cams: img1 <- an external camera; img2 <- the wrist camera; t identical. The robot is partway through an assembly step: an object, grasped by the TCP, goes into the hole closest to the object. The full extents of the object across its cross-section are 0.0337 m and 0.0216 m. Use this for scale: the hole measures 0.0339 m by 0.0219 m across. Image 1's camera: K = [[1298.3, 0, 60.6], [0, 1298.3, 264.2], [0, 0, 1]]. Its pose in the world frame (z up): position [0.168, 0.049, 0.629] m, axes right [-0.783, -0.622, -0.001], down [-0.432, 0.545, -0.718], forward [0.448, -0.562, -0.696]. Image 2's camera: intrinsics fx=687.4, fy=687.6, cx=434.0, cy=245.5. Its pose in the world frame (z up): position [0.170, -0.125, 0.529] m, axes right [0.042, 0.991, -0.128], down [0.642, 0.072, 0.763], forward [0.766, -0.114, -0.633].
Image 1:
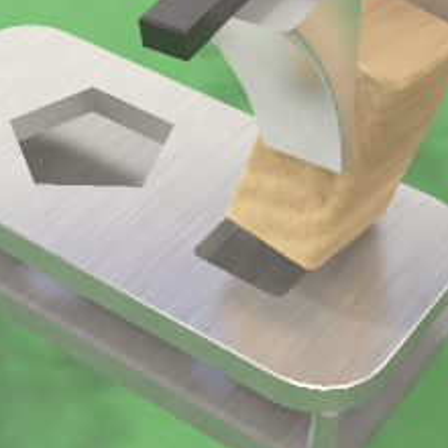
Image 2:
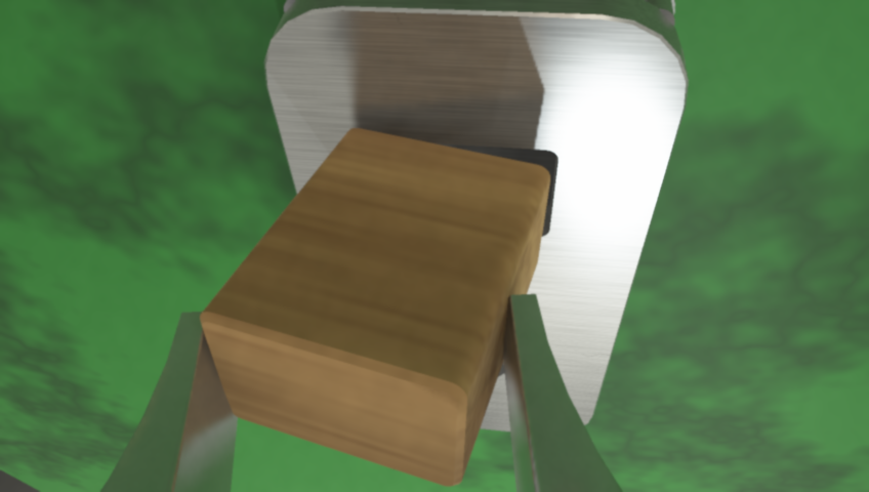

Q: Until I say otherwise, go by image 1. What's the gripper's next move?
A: Tilt the object's rear end 12 degrees left and 7 degrees toward the camera, pivoting on its leading end. Move the object 5.0 mm left and 0.9 mm away from the camera. Then guide it straight in.
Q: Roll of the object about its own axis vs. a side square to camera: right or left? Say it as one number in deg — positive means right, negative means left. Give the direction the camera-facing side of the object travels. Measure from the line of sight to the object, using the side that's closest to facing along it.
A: -17
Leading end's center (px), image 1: (306, 215)
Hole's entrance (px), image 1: (278, 231)
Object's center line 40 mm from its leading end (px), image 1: (381, 48)
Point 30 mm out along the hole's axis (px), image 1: (296, 117)
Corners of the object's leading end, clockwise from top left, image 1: (226, 217), (303, 164), (381, 212), (309, 271)
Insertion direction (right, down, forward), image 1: [0.00, 0.72, 0.70]
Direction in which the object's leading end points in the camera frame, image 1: [-0.23, 0.75, 0.62]
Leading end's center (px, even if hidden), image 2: (445, 197)
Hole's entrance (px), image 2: (457, 191)
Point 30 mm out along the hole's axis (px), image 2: (436, 334)
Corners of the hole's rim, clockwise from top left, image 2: (356, 139), (560, 150), (549, 238), (371, 225)
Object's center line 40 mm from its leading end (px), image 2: (343, 384)
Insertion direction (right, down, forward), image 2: [0.13, -0.76, 0.63]
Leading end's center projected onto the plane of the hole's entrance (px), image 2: (449, 170)
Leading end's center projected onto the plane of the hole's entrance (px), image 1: (302, 238)
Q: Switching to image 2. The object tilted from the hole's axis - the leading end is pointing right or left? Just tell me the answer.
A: Right
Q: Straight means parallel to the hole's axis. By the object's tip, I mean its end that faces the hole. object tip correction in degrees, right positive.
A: -13
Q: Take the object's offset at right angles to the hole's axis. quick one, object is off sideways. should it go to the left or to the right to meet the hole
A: to the right
